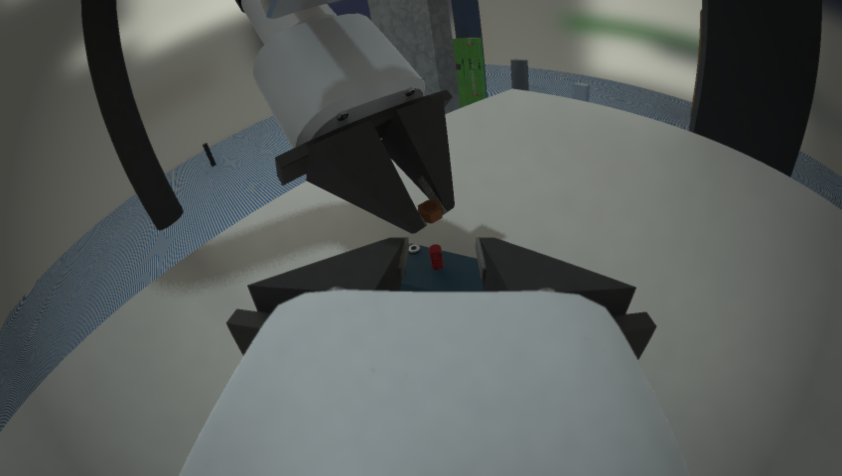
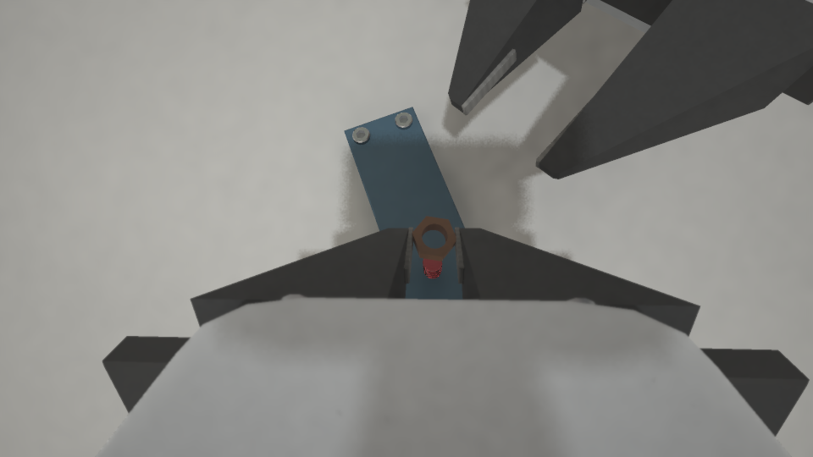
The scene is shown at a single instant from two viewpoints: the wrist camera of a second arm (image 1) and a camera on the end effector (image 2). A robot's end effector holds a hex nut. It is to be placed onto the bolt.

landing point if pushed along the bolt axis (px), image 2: [433, 258]
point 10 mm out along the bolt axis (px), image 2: [432, 254]
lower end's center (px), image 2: [433, 241]
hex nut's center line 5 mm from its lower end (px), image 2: [434, 236]
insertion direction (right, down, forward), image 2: [0.07, 0.30, 0.95]
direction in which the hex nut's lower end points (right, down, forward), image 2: [0.01, 0.30, 0.95]
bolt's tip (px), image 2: [432, 262]
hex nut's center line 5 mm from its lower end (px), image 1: [429, 207]
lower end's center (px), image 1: [431, 216]
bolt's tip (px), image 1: [434, 247]
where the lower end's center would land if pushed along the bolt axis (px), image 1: [436, 249]
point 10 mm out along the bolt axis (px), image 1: [432, 231]
